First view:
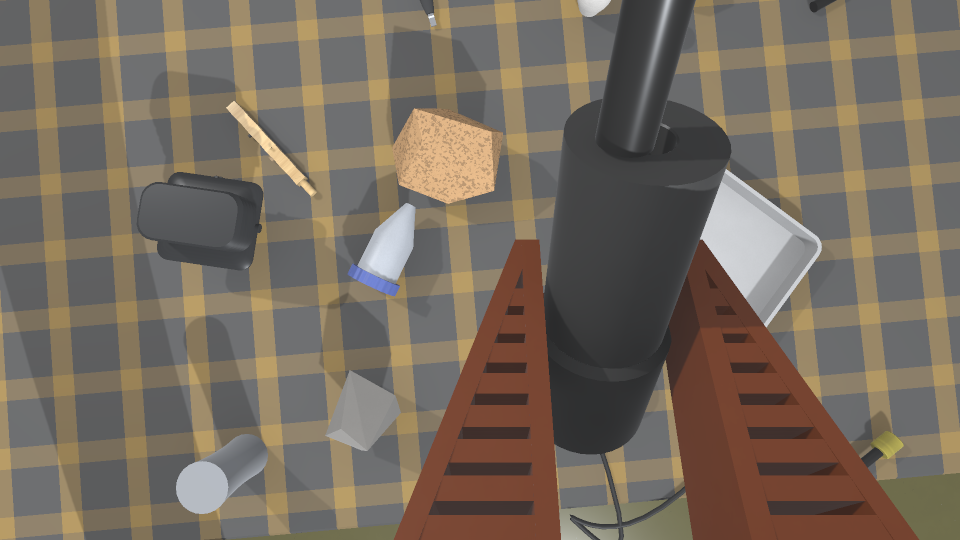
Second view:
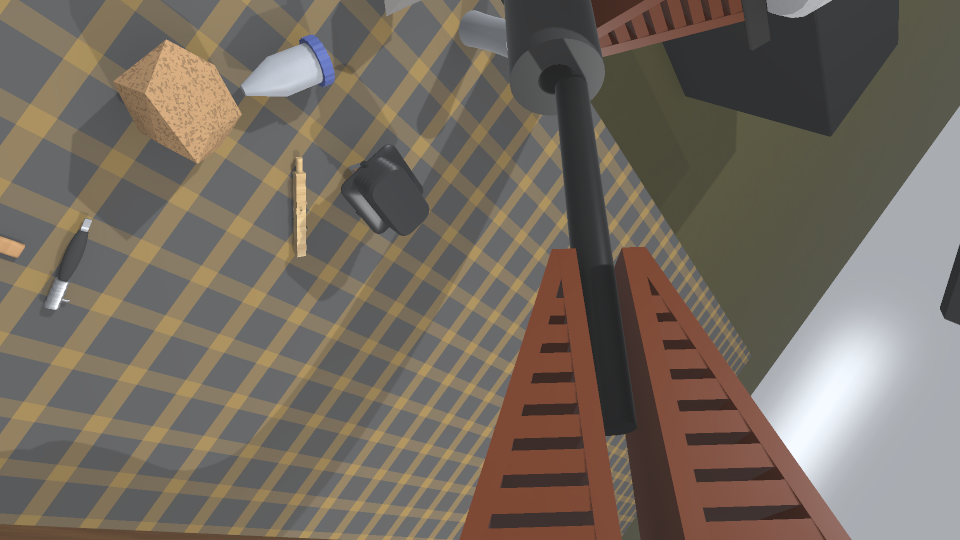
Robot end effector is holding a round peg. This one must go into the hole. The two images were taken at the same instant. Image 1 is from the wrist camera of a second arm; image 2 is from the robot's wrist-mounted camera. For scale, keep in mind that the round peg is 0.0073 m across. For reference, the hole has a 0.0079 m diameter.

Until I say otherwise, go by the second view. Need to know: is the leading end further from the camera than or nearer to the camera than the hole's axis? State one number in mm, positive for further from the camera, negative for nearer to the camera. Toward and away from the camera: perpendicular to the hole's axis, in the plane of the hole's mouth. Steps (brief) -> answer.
The second view: leading end at (571, 87), hole at (557, 79)
The first view: leading end at (624, 141), hole at (645, 136)
Let g be the gap along the axis, d the offset away from the second view's camera, and s the offset to the right in the second view
s ≈ 2.8 mm
In the second view it looks 2.3 mm out along the axis: 0.65 g + 0.76 d - 0.01 s = 2.3
In the first view it looks -1.0 mm out along the axis: 0.86 g - 0.03 d - 0.51 s = -1.0
Solving: g = 0.6 mm, d = 2.6 mm
So: +2.6
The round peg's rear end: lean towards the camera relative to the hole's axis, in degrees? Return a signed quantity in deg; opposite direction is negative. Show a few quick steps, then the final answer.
Leading end at (571, 87)
50 mm back along its center line: (594, 277)
If it were straight, that would be at (601, 280)
The difference has a component of 3.8 px nearer to the camera
At about 2.85 px/mm, that's 3.8 / 2.85 = 1.3 mm
Its rear end leans asin(1.3 / 50) = 1° that way, so its leading end points further from the camera
So: +1
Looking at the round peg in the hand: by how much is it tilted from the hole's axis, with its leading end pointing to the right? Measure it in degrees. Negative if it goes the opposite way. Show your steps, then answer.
Leading end at (571, 87)
50 mm back along its center line: (594, 277)
If it were straight, that would be at (601, 280)
The difference has a component of 6.5 px to the left
At about 5.81 px/mm, that's 6.5 / 5.81 = 1.1 mm
Its rear end leans asin(1.1 / 50) = 1° that way, so its leading end points to the right
So: +1
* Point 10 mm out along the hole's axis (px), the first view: (663, 60)
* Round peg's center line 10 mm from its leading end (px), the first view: (643, 63)
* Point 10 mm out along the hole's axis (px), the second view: (561, 111)
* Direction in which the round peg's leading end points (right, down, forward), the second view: [0.01, -0.84, 0.55]
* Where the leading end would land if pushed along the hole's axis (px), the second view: (571, 86)
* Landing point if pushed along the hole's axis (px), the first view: (623, 145)
